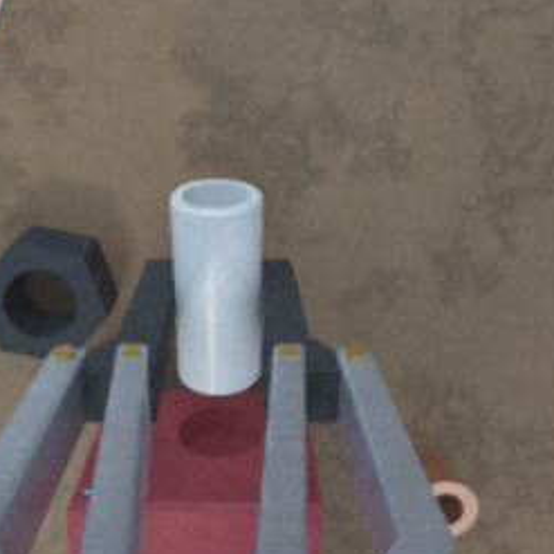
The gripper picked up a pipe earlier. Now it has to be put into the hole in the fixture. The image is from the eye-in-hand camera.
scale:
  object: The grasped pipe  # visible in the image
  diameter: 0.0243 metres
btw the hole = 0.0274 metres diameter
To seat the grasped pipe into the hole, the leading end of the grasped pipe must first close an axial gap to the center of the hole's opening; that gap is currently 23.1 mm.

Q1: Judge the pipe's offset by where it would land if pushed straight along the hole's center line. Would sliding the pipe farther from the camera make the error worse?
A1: No
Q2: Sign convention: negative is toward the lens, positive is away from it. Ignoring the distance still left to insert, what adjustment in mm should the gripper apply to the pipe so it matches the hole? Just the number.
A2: 2.9
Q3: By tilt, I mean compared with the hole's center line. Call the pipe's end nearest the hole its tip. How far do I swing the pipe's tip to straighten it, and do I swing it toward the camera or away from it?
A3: 8°, toward the camera
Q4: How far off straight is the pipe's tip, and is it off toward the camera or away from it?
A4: 8°, away from the camera
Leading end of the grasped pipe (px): (219, 368)
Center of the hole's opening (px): (221, 430)
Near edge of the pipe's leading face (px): (219, 394)
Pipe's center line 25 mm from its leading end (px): (218, 295)
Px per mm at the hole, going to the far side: 1.9
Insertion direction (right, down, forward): [-0.01, 0.97, 0.26]
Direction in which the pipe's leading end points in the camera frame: [0.00, 0.92, 0.39]
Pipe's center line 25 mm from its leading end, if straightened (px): (219, 289)
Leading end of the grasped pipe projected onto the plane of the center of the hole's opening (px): (220, 436)
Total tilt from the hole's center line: 8 degrees
